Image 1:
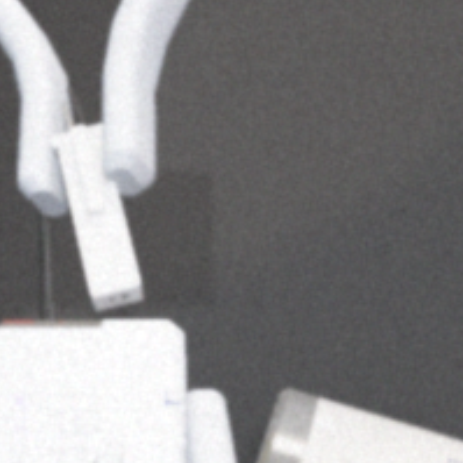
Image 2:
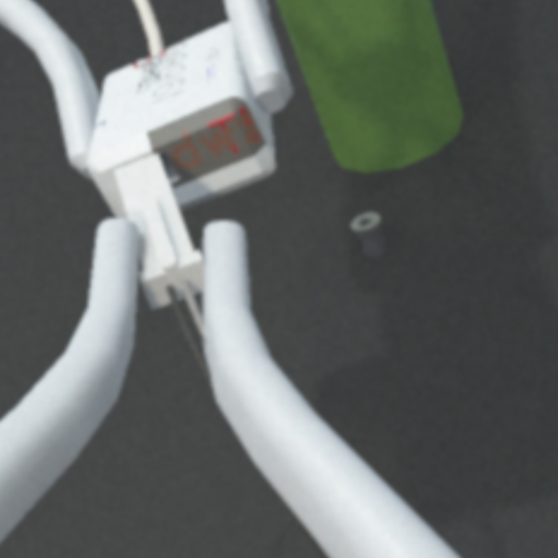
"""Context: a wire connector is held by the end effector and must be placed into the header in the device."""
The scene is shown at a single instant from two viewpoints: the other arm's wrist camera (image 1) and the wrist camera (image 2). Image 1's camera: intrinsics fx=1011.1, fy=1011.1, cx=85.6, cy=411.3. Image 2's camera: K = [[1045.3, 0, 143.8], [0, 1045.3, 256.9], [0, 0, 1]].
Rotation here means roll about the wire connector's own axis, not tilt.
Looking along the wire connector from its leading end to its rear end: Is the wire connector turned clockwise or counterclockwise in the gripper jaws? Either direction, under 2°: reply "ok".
Clockwise
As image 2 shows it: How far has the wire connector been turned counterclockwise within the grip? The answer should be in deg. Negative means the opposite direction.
19
